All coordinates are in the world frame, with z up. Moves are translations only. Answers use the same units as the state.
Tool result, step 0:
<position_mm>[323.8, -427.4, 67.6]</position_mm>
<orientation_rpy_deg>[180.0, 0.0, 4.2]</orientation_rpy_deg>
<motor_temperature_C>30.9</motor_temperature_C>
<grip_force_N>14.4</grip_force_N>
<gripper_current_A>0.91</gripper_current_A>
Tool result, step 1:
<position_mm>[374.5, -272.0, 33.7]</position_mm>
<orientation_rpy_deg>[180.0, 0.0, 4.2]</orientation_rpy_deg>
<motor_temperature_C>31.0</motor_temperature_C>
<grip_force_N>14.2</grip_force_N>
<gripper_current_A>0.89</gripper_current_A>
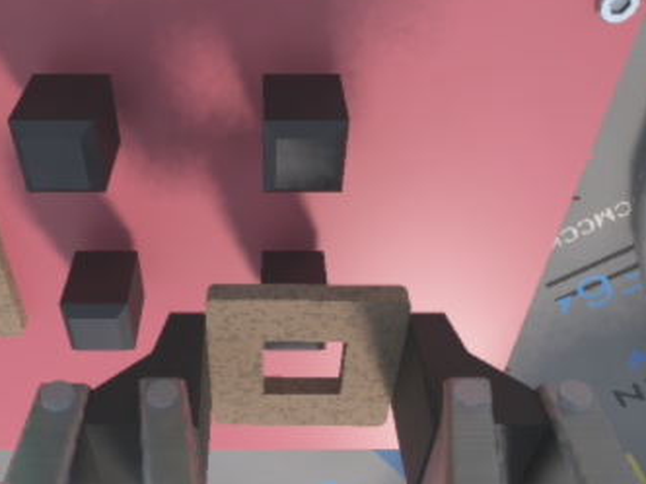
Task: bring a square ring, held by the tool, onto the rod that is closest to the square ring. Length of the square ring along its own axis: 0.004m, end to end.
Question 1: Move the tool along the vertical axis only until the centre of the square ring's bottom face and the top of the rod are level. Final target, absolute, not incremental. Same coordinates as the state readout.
[374.5, -272.0, 26.7]
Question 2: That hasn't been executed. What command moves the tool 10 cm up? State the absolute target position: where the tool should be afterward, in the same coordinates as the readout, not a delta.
[374.5, -272.0, 133.7]
